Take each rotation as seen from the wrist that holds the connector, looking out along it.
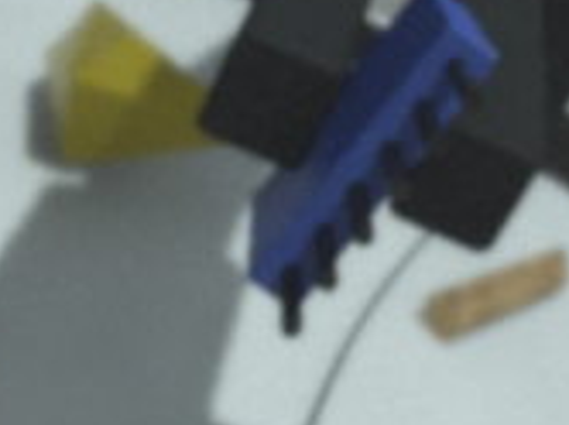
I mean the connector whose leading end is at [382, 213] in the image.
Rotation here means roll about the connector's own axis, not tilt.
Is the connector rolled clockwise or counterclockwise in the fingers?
counterclockwise

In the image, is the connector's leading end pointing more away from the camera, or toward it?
toward
